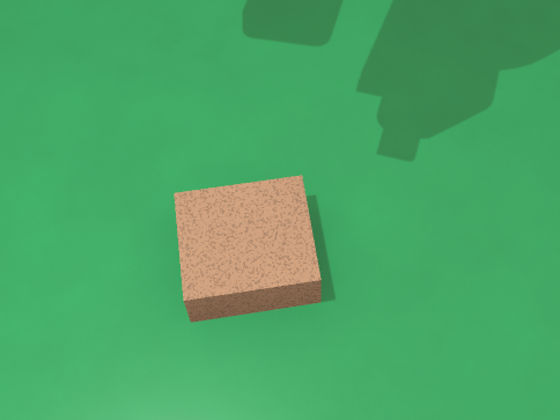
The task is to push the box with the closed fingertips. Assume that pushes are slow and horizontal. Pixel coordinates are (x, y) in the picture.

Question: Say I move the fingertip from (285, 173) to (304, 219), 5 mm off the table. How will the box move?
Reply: It slides, and turns clockwise by about 30° (seen from above).
